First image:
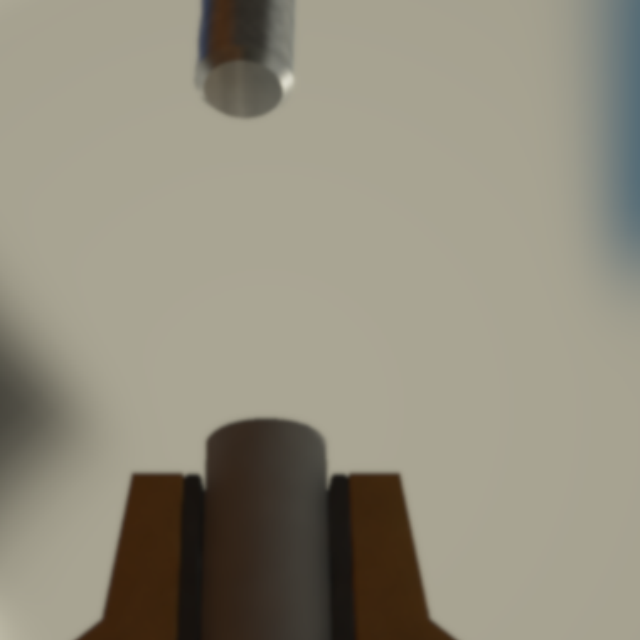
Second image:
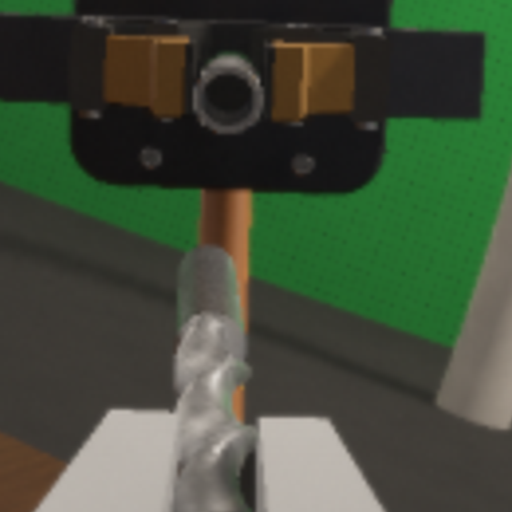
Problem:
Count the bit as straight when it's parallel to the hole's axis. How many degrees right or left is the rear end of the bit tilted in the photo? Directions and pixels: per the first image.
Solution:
2° right.
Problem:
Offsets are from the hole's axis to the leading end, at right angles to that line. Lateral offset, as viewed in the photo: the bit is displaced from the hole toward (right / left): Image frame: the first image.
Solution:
Left
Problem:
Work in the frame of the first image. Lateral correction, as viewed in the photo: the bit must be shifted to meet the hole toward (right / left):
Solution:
Right
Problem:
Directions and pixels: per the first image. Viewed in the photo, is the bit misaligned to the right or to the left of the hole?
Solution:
Left
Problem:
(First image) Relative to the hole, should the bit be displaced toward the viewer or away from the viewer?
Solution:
Away from the viewer
